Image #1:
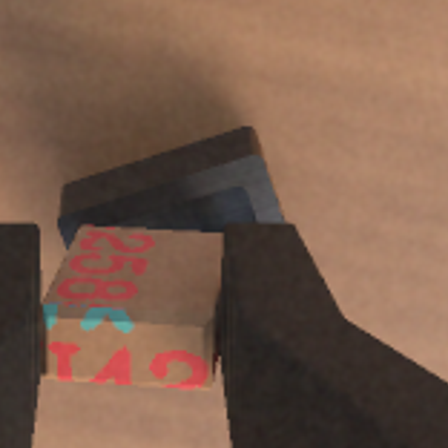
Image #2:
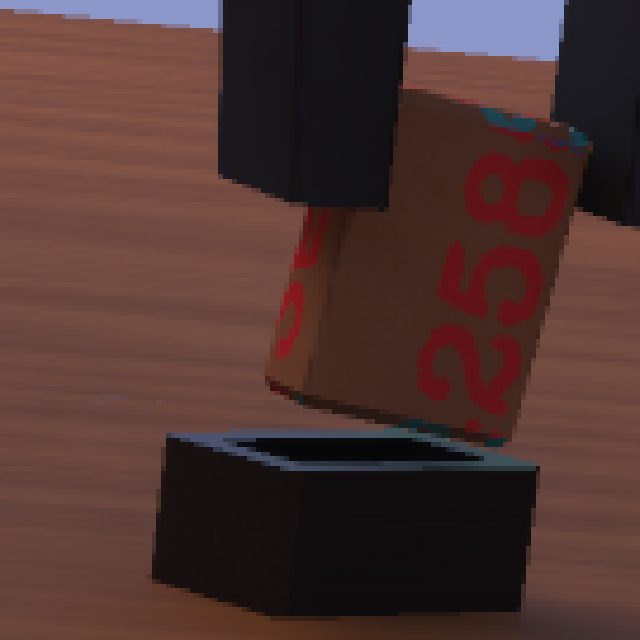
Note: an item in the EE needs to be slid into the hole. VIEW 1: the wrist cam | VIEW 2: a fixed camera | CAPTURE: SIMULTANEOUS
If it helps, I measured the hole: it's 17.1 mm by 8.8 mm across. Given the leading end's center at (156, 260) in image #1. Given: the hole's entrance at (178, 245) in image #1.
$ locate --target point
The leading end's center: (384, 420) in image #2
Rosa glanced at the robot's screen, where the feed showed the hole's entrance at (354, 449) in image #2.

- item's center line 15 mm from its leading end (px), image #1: (135, 320)
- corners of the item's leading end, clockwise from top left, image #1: (86, 228), (227, 236), (226, 292), (86, 284)
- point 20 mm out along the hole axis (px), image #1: (185, 326)
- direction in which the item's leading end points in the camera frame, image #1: [0.15, -0.36, 0.92]
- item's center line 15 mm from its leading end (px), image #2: (442, 202)
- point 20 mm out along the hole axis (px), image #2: (390, 151)
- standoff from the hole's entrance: 2.0 mm
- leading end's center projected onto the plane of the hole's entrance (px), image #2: (380, 449)
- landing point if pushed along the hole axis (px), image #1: (155, 253)
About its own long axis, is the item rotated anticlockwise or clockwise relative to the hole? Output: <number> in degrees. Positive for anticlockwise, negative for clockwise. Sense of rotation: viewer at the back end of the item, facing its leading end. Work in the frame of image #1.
-19
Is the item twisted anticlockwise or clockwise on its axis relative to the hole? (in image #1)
clockwise
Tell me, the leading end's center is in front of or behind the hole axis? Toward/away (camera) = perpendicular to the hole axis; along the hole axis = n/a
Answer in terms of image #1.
behind
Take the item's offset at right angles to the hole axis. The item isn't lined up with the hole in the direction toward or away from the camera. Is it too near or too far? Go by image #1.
Too far
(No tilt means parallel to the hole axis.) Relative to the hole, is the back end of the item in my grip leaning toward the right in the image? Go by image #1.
No
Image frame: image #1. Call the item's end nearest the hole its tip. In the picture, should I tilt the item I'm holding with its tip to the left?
Yes
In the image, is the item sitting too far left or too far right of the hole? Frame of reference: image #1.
Left
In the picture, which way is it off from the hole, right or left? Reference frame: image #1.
left
